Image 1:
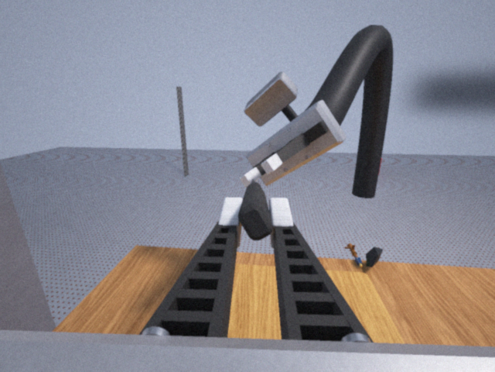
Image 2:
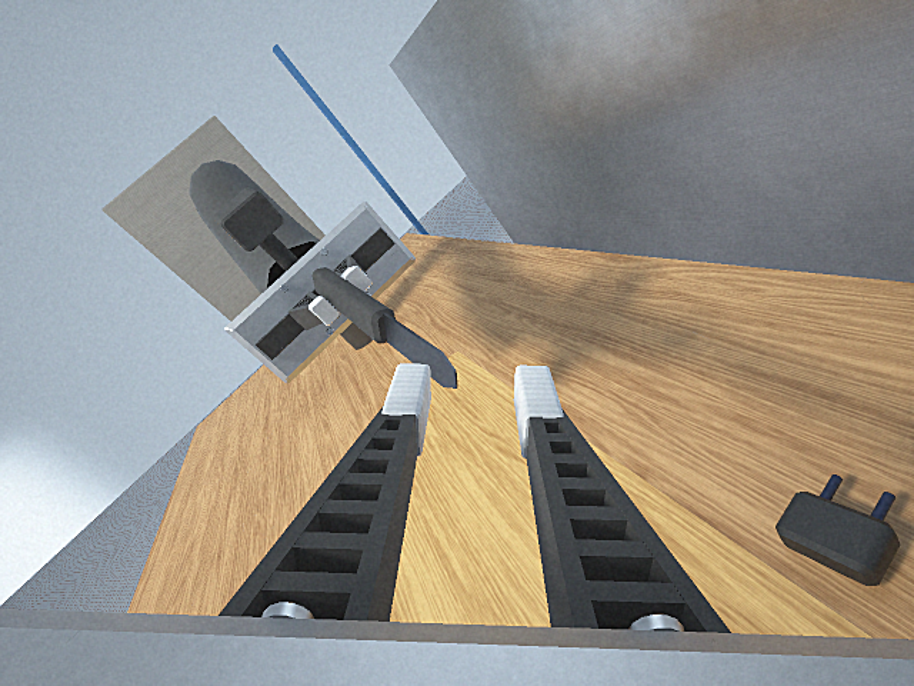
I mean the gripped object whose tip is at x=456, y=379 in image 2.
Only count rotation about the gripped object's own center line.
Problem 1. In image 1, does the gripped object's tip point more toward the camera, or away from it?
away
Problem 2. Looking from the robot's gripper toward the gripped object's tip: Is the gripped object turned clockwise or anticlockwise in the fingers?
anticlockwise
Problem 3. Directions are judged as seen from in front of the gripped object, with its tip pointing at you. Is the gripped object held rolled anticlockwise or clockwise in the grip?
clockwise
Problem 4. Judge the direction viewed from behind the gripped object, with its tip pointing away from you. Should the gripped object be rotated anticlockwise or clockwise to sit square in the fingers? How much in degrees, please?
clockwise, 30.7°
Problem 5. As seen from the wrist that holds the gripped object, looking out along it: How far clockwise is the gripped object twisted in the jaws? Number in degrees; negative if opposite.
-30.7
